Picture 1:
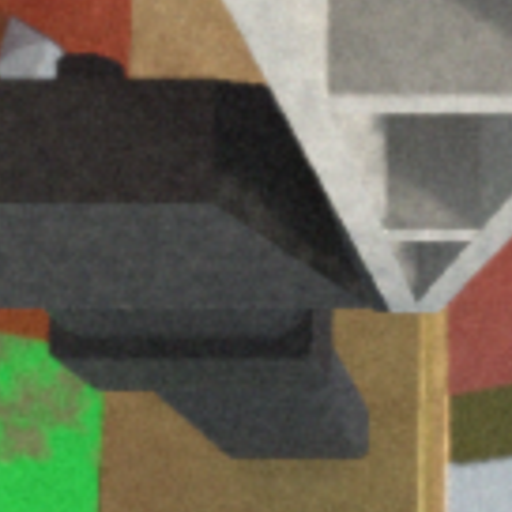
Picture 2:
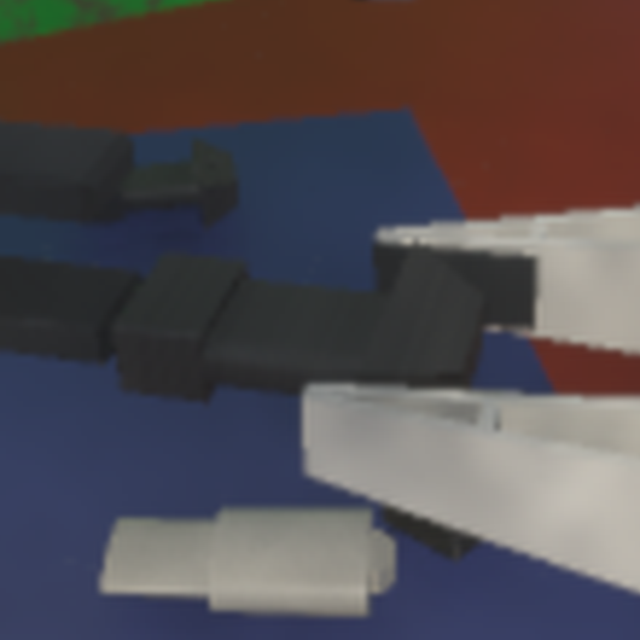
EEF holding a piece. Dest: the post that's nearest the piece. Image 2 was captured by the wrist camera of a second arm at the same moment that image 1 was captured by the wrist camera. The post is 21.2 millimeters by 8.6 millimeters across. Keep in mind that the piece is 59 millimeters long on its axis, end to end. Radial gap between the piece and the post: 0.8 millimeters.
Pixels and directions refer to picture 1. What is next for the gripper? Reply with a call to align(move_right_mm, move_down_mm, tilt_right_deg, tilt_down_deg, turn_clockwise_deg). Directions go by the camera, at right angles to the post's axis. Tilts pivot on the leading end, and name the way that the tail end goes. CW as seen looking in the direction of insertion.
align(0.0, 0.0, 0, 0, 0)
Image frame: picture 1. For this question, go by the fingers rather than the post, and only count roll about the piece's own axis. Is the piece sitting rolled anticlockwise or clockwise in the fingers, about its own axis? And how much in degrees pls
0 degrees
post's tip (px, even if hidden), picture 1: (216, 334)
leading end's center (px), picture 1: (212, 329)
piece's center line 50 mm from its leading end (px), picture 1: (88, 181)
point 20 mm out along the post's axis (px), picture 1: (177, 286)
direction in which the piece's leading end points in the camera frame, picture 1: [0.00, 0.13, 0.99]
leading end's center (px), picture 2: (142, 319)
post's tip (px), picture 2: (131, 318)
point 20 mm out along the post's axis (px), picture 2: (237, 331)
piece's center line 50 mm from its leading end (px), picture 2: (418, 351)
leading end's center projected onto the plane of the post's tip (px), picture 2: (131, 318)
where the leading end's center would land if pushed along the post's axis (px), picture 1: (216, 334)
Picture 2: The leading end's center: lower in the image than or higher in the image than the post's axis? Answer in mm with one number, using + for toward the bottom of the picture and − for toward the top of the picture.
0.0
